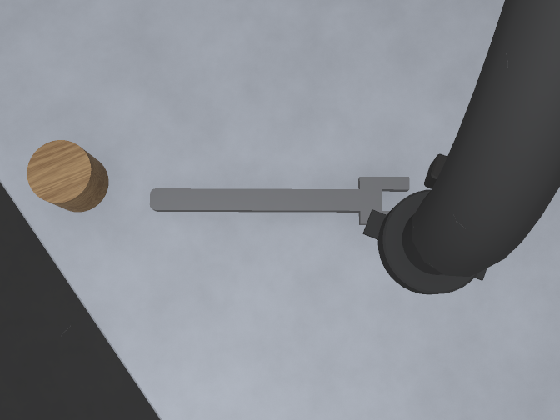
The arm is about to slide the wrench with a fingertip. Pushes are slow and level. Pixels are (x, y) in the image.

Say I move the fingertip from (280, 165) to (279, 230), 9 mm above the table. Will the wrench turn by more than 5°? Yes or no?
Yes
